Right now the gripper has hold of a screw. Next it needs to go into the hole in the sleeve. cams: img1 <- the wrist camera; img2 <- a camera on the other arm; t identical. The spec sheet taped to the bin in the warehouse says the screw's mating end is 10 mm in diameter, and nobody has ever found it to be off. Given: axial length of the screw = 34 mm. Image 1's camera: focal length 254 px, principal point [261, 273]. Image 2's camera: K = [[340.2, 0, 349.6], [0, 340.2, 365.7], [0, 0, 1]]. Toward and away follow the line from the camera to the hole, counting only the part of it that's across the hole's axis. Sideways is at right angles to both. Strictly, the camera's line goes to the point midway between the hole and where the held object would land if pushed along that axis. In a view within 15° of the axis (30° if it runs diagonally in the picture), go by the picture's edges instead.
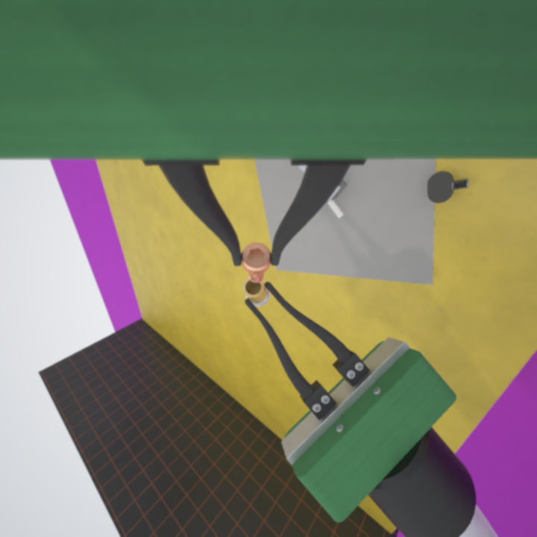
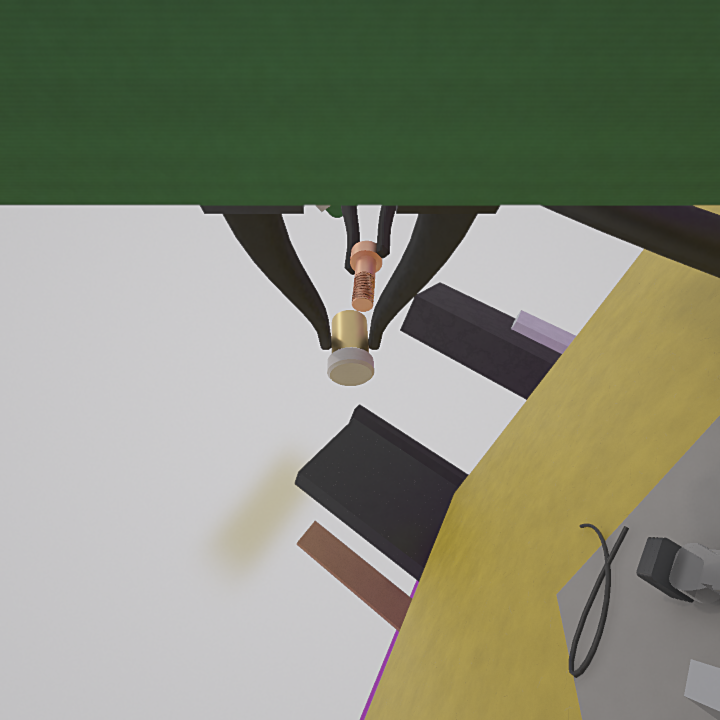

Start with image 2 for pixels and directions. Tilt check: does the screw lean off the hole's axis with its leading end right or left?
Left

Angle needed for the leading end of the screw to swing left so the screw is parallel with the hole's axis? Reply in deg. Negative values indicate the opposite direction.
-7

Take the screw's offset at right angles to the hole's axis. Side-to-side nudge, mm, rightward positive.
-5.9 mm

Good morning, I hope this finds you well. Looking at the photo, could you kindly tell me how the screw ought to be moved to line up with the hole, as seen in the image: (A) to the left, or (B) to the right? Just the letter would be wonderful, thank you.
A

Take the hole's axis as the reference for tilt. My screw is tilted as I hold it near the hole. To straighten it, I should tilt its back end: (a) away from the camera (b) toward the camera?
a

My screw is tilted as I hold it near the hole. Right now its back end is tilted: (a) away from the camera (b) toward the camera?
b

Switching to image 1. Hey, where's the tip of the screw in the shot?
[256, 275]

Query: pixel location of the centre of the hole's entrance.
[253, 286]

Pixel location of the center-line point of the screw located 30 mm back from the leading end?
[256, 258]

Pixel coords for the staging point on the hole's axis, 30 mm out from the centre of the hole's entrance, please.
[245, 274]

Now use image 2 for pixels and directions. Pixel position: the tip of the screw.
[362, 305]

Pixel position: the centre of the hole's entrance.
[349, 322]

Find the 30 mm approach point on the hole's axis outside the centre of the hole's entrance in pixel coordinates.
[348, 274]

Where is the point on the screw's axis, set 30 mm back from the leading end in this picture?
[366, 257]

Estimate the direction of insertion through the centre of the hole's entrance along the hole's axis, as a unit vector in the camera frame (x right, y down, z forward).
[0.02, 0.82, -0.57]

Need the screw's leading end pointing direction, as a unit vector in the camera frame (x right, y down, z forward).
[-0.09, 0.86, -0.50]

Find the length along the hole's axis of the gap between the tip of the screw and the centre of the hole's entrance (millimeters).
11.0 mm

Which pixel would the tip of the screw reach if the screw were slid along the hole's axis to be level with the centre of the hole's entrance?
[363, 324]

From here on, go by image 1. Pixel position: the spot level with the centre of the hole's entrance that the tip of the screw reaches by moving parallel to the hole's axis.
[258, 279]

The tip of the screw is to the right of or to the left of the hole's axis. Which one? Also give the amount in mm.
Right, 5.5 mm

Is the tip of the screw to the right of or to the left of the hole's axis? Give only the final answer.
Right
